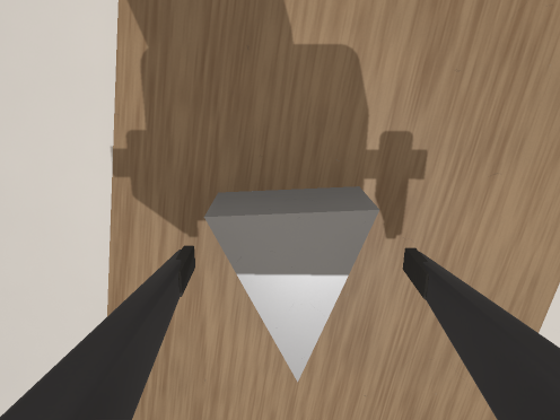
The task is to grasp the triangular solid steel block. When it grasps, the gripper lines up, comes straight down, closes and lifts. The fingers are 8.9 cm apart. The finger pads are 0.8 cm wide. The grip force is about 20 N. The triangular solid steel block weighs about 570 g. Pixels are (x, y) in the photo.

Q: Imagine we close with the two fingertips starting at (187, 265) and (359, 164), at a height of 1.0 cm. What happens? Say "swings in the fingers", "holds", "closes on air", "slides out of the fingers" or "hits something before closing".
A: slides out of the fingers
